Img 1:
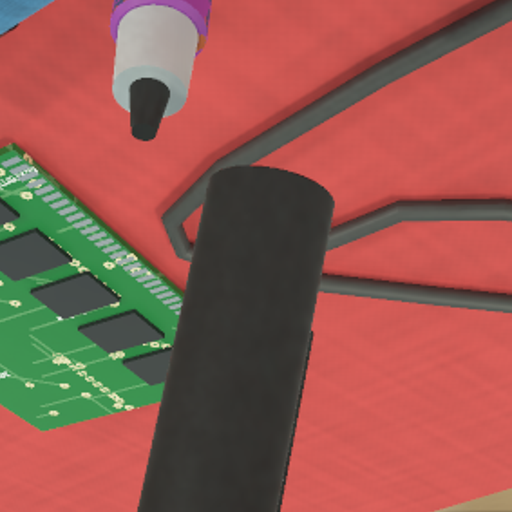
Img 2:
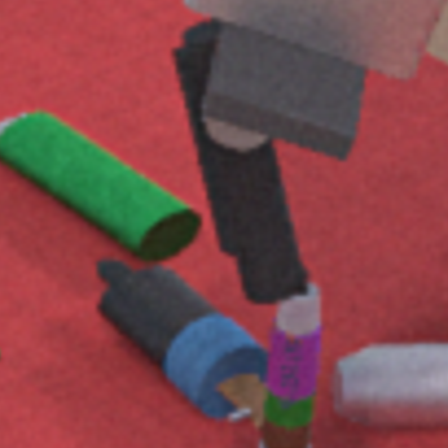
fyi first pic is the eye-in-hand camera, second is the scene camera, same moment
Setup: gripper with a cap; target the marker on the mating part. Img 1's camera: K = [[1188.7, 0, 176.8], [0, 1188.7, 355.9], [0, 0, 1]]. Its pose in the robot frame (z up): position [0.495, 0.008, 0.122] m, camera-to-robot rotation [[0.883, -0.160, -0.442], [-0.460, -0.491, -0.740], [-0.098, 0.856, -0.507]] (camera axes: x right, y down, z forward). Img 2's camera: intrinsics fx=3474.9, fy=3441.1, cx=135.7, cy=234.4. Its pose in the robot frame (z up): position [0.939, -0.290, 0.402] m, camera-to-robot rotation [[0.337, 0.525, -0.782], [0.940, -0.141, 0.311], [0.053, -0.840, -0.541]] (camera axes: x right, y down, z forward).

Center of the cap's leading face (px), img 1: (271, 191)
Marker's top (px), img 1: (143, 132)
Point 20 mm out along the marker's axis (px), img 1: (116, 316)
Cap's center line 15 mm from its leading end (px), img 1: (240, 345)
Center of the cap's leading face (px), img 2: (275, 290)
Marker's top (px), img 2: (302, 268)
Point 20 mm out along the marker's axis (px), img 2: (310, 178)
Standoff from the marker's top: 2.5 mm
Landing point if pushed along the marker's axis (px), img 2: (274, 301)
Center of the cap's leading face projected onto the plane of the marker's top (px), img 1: (273, 170)
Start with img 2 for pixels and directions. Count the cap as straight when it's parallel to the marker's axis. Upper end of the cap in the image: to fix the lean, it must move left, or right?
right
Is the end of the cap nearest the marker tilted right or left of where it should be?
right
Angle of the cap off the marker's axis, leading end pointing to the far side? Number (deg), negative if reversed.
-8
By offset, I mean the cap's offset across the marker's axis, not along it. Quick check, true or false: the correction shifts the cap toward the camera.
False
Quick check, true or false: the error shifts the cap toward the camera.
True
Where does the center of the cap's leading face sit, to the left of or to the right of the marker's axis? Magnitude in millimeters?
Left, 4.5 mm
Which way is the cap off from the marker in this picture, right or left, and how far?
Left, 4.5 mm
